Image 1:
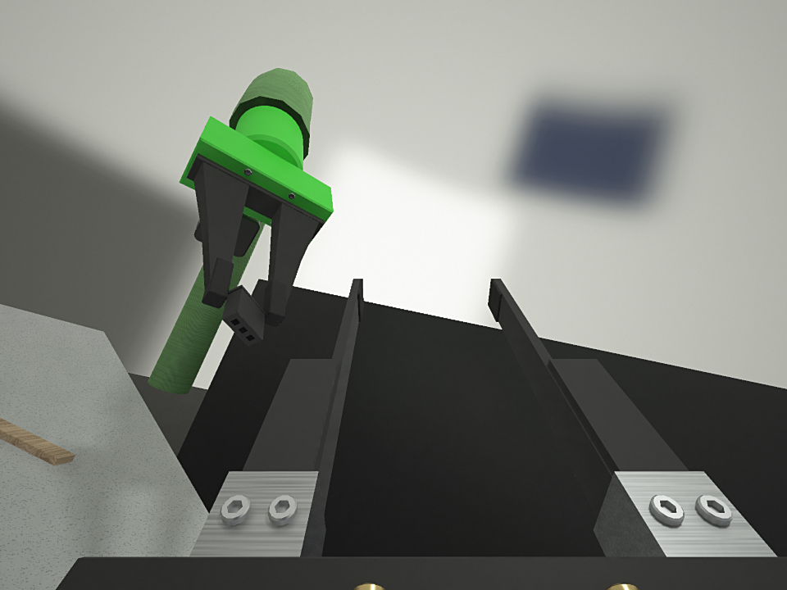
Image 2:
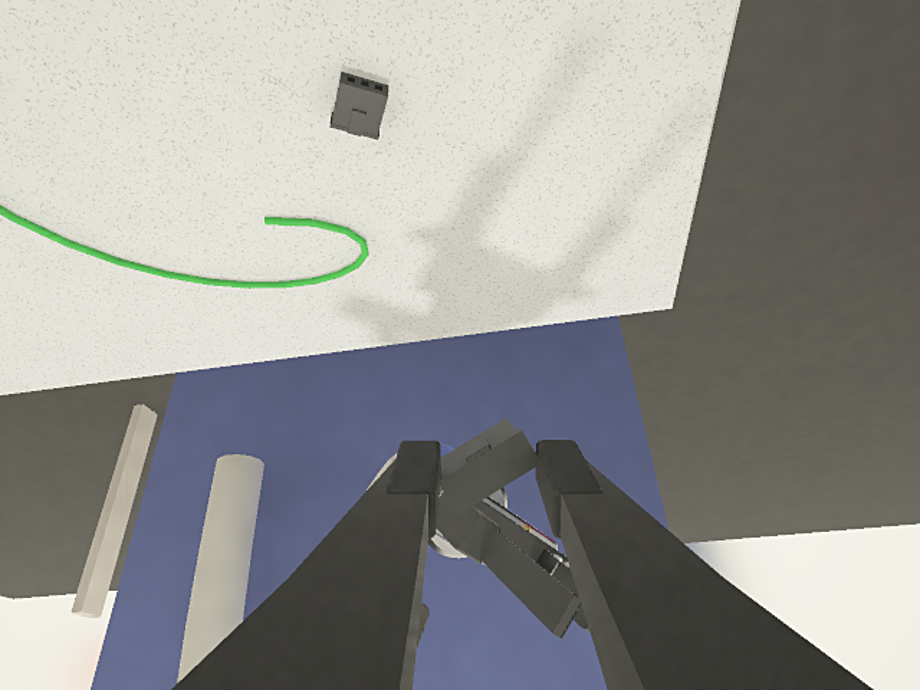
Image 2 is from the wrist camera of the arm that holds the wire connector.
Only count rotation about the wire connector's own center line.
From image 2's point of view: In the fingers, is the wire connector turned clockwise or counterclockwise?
Counterclockwise
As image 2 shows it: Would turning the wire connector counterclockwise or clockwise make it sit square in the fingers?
Clockwise
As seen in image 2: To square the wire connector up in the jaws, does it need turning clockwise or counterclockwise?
Clockwise
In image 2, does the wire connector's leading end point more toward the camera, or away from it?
Away
